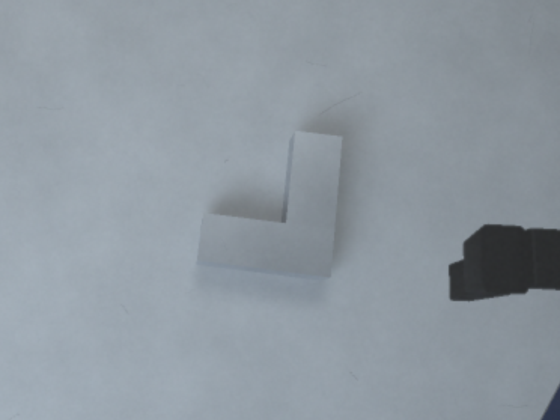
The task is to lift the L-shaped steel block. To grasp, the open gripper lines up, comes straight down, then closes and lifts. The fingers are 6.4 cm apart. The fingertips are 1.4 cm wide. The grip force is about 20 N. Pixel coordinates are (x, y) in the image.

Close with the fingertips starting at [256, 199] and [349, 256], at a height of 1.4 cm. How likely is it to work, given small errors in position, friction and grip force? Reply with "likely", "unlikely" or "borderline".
borderline
